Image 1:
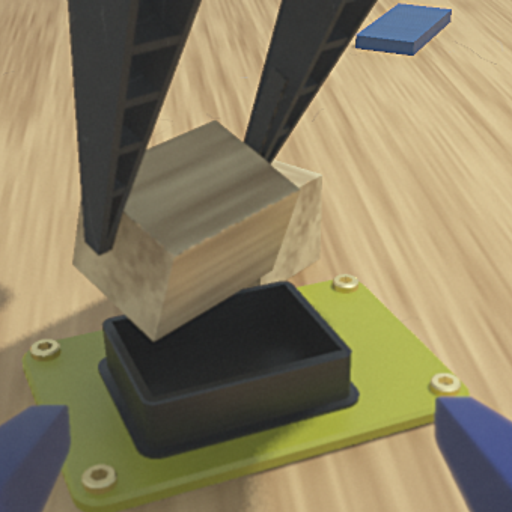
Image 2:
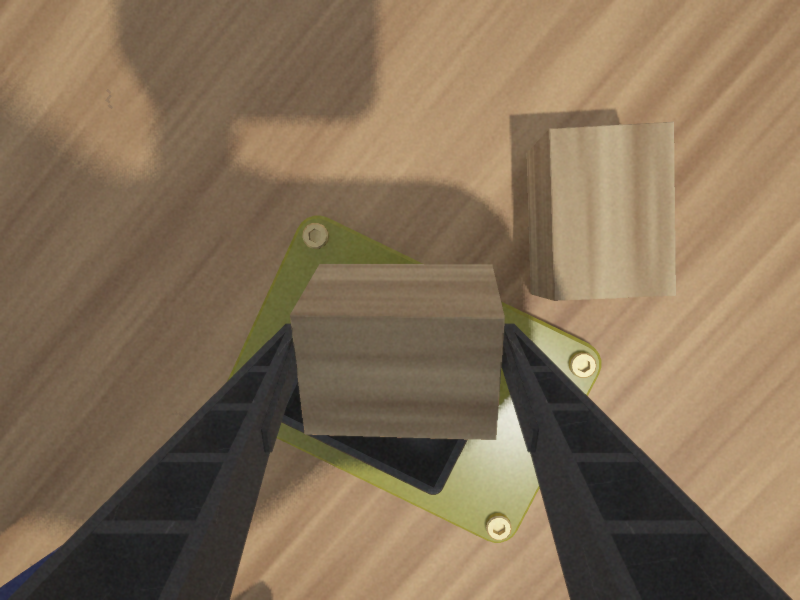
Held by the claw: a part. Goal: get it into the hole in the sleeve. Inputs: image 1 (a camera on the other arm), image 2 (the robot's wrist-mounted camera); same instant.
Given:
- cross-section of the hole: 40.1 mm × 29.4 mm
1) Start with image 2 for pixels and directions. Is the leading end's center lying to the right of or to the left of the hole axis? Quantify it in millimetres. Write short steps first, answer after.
Leading end at [406, 318], hole at [384, 396]
Gap along the axis ≈ 6.8 mm
Pushed straight in, it lands at [406, 315]
Its miss has a component of 22.2 px right
Scale that way ≈ 4.26 px/mm
Offset = 22.2 / 4.26 = 5.2 mm
Answer: right, 5.2 mm
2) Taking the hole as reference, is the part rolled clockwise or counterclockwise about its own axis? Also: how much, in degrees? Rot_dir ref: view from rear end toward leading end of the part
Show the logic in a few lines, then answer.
Across its leading end, its midline runs from [324, 317] to [489, 319]
Matched to the hole, that would run from [330, 284] to [479, 350]
So it's rolled about 26° counterclockwise
Answer: counterclockwise, 26 degrees
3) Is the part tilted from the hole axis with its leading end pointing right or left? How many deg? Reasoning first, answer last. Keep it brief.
Leading end at [406, 318]
20 mm back along its center line: [399, 367]
If it were straight, that would be at [402, 329]
The difference has a component of 3.7 px left
At about 5.43 px/mm, that's 3.7 / 5.43 = 0.7 mm
Its rear end leans asin(0.7 / 20) = 2° that way, so its leading end points right
Answer: right, 2 degrees
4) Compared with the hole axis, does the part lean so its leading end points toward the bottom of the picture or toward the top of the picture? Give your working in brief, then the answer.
Leading end at [406, 318]
20 mm back along its center line: [399, 367]
If it were straight, that would be at [402, 329]
The difference has a component of 38.9 px toward the bottom of the picture
At about 5.38 px/mm, that's 38.9 / 5.38 = 7.2 mm
Its rear end leans asin(7.2 / 20) = 21° that way, so its leading end points toward the top of the picture
Answer: up
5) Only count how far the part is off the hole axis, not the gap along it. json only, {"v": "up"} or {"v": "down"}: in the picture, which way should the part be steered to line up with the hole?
{"v": "down"}
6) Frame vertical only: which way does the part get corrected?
Toward the bottom
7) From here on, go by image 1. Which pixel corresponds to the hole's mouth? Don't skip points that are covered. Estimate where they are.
[224, 335]
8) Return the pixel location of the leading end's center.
[175, 268]
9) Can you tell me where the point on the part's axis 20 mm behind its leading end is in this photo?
[192, 199]
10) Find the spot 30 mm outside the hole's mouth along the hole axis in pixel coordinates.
[218, 202]
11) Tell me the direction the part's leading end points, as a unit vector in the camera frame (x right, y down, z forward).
[-0.26, 0.62, 0.74]
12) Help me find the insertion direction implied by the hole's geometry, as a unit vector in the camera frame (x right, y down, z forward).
[0.00, 0.83, 0.56]
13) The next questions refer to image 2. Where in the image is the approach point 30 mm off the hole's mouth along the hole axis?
[373, 438]
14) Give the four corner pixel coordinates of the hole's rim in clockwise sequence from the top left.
[334, 303], [489, 378], [433, 487], [282, 414]
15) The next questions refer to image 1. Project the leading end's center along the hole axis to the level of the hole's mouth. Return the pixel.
[177, 295]
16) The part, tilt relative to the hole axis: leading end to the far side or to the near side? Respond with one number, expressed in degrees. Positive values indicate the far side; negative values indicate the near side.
17
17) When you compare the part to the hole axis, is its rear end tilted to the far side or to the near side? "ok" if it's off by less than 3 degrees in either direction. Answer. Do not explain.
near side
